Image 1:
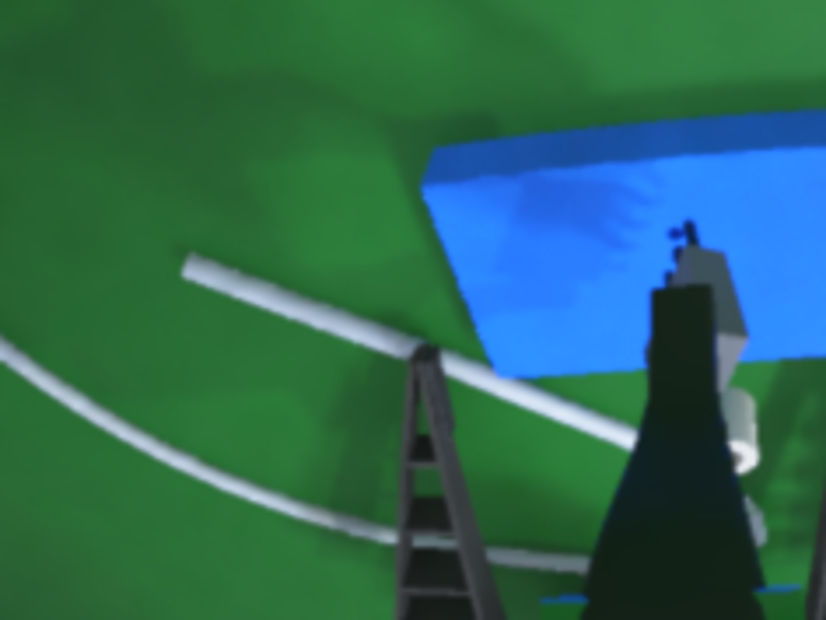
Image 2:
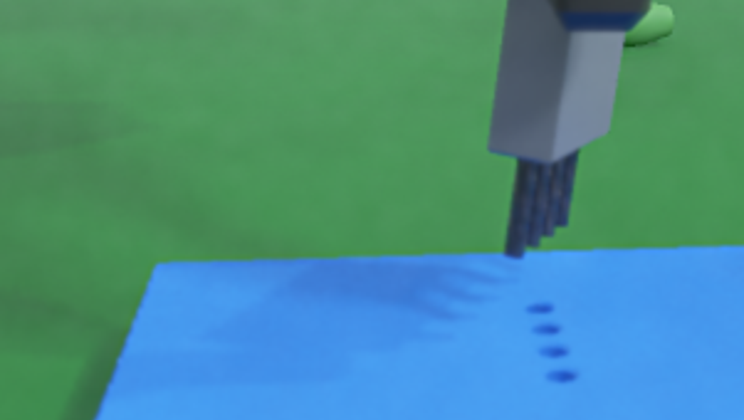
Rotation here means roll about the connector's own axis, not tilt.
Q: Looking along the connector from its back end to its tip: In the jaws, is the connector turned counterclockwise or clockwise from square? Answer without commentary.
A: clockwise
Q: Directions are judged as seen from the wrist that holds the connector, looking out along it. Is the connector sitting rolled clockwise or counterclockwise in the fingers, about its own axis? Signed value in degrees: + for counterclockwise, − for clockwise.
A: -25
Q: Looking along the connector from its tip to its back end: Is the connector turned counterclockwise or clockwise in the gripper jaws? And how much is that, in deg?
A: 25° counterclockwise
